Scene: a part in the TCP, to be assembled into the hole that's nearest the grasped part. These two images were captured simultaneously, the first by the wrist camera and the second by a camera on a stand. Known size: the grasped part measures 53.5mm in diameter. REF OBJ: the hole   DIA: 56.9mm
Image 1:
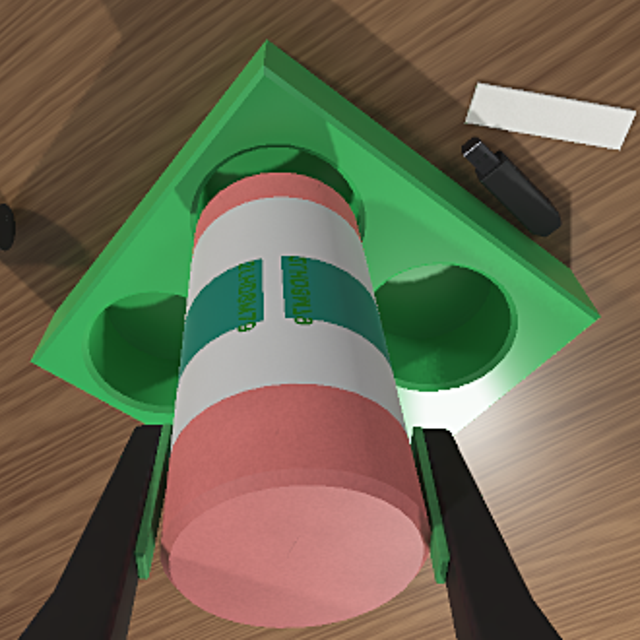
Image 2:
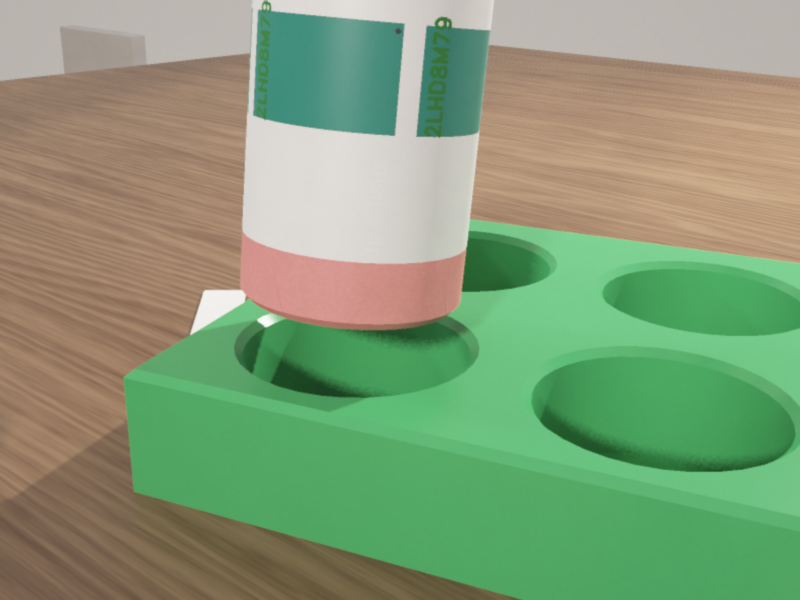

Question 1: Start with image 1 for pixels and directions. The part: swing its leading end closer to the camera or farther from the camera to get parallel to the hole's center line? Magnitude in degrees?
farther, 5 degrees
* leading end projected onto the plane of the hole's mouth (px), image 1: (277, 220)
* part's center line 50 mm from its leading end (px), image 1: (283, 352)
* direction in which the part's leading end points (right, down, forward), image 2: [-0.09, 0.95, 0.28]
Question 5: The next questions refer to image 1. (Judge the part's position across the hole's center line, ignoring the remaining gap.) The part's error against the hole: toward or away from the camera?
Toward
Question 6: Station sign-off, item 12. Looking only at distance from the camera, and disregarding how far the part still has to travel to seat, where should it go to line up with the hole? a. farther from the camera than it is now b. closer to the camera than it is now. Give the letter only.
a
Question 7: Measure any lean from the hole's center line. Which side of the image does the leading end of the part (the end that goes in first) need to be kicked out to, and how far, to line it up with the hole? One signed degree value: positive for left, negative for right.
-4°
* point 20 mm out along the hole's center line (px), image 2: (357, 267)
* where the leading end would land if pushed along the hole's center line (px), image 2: (350, 343)
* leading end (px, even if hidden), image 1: (276, 238)
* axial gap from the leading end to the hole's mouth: 12.3 mm
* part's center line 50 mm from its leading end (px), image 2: (366, 89)
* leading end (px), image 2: (350, 297)
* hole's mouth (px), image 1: (277, 224)
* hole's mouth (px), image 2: (357, 343)
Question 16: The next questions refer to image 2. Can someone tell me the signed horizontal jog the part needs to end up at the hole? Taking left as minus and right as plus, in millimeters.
+1.8 mm
